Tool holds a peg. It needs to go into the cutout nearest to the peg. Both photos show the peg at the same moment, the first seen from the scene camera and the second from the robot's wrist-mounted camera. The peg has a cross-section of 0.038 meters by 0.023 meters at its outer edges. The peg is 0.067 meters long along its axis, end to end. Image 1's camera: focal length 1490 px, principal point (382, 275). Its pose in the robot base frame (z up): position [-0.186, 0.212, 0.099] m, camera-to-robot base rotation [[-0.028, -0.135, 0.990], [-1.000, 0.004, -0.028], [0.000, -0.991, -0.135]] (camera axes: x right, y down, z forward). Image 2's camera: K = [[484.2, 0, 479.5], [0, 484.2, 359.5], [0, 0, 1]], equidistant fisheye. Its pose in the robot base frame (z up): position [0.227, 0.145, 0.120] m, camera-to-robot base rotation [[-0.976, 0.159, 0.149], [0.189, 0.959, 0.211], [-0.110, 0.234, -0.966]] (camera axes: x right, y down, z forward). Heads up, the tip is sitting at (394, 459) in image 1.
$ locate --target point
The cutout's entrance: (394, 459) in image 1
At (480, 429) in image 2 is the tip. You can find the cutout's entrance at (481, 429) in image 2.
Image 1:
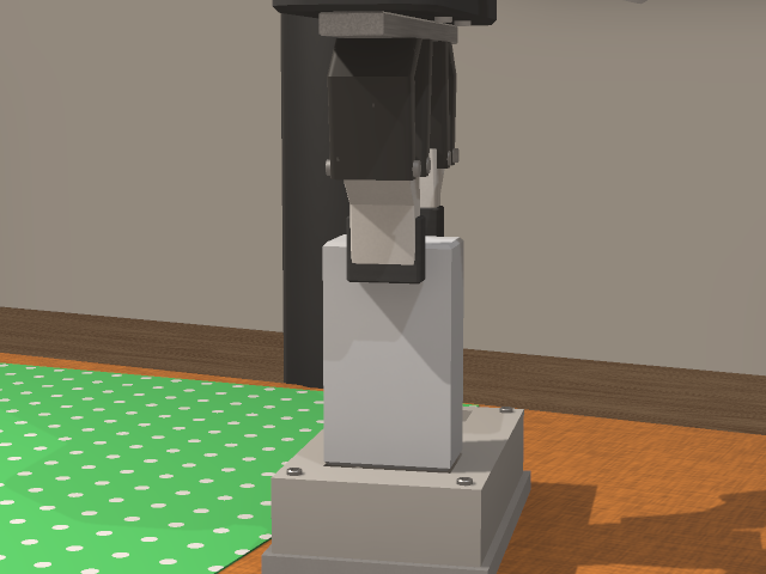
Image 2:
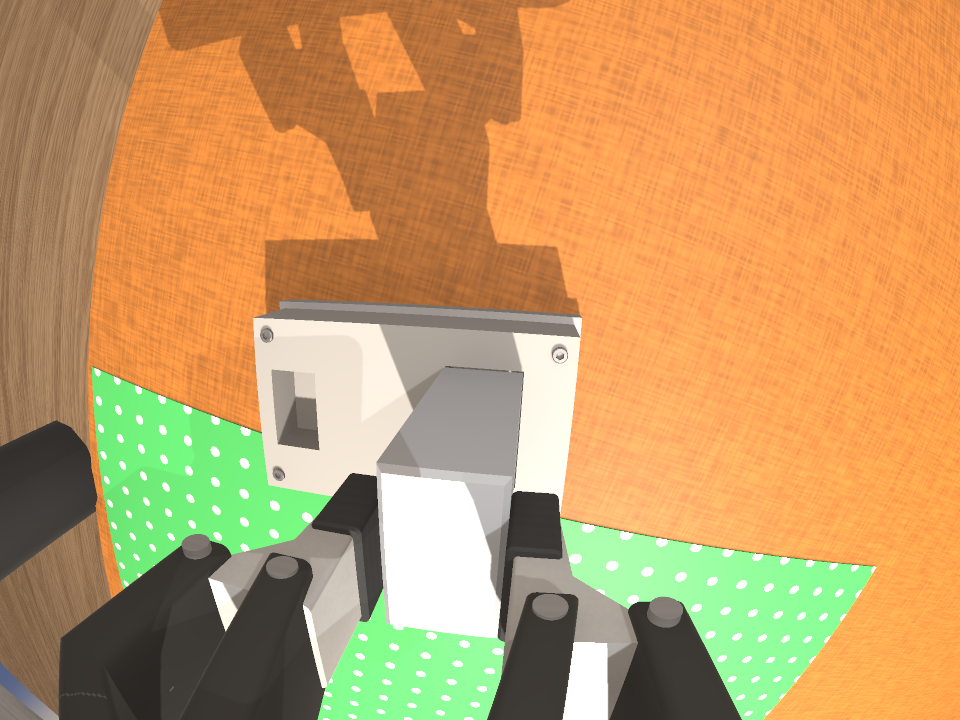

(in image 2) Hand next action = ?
It's lined up and straight, so push it straight in.
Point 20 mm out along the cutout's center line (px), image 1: (394, 394)
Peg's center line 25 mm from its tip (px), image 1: (394, 377)
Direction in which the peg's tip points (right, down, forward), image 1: [0.00, 0.99, 0.13]
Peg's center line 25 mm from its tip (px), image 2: (470, 465)
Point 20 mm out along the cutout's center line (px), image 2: (473, 457)
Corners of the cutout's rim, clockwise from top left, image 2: (445, 365), (524, 371), (514, 487), (442, 481)
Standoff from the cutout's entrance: 0.2 mm
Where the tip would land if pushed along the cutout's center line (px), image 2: (480, 429)
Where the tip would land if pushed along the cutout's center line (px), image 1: (394, 459)
